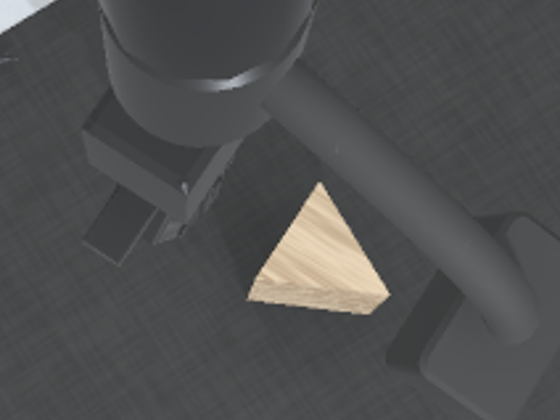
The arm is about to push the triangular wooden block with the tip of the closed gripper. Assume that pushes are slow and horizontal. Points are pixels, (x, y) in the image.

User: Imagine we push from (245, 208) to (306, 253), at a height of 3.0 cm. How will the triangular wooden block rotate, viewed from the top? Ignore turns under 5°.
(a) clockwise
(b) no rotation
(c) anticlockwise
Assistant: b
